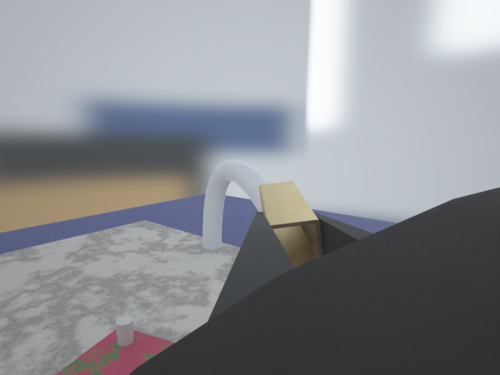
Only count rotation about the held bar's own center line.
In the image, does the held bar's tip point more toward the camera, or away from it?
away
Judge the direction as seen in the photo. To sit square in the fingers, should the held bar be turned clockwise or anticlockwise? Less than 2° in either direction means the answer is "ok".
clockwise
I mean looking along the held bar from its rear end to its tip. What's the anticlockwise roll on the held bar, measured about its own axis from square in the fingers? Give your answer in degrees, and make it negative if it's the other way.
8
